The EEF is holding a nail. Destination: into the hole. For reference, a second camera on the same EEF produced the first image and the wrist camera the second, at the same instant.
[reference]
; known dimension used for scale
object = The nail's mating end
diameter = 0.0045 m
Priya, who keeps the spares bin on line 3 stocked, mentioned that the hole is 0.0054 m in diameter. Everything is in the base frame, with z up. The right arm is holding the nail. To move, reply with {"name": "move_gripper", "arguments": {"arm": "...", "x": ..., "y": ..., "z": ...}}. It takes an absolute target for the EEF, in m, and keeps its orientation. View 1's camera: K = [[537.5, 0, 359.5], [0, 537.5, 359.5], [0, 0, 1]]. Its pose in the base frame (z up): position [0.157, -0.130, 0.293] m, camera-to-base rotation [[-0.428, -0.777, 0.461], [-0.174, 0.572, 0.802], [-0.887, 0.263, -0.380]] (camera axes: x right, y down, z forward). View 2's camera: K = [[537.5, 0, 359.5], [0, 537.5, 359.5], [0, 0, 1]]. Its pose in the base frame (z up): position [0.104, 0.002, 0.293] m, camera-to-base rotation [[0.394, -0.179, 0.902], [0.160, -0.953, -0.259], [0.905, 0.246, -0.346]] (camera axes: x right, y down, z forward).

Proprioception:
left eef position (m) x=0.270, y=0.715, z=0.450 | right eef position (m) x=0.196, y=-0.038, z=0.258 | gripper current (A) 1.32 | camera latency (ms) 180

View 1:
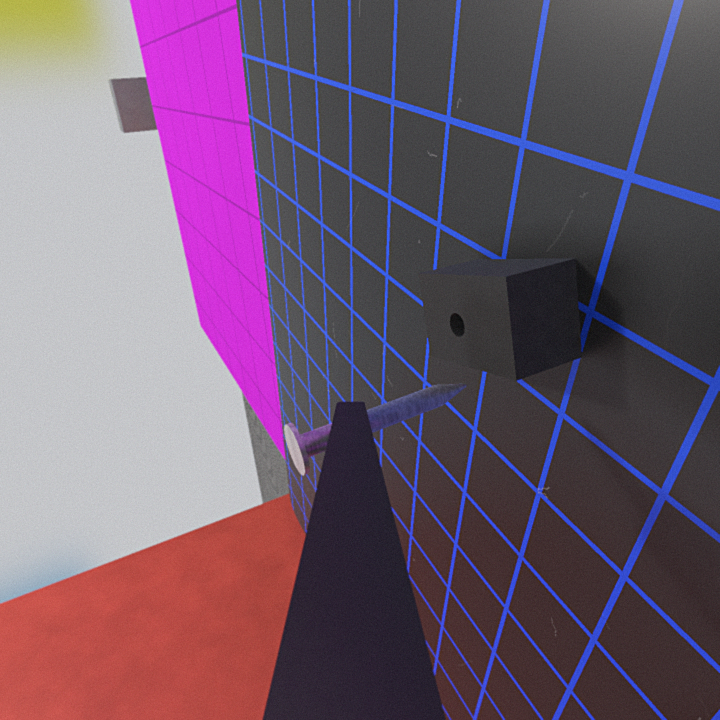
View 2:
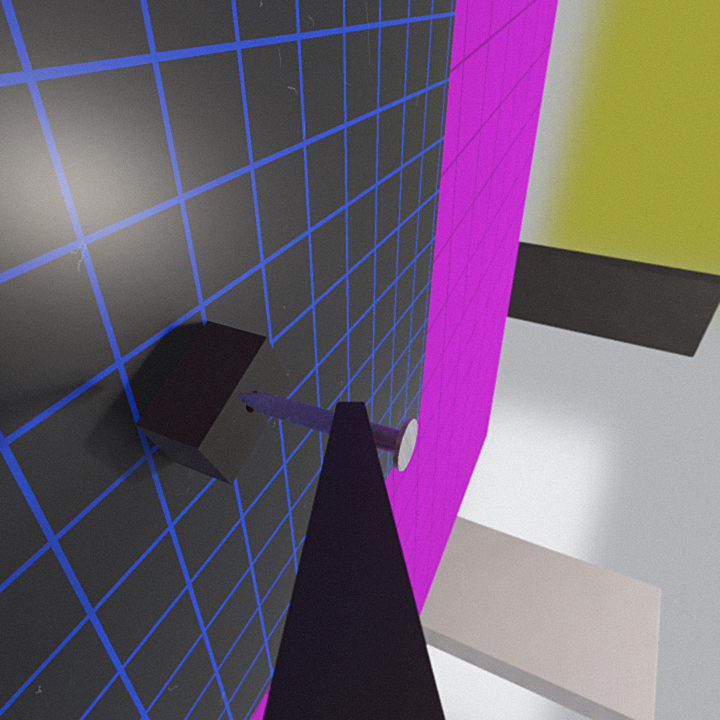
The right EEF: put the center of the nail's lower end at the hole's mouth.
{"name": "move_gripper", "arguments": {"arm": "right", "x": 0.207, "y": -0.044, "z": 0.255}}

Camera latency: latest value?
180 ms

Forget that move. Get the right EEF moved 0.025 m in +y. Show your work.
Now at x=0.196, y=-0.038, z=0.258
Move by x=0.000, y=0.025, z=0.000
x: 0.196 + 0.000 = 0.196
y: -0.038 + 0.025 = -0.013
z: 0.258 + 0.000 = 0.258
So: {"name": "move_gripper", "arguments": {"arm": "right", "x": 0.196, "y": -0.013, "z": 0.258}}
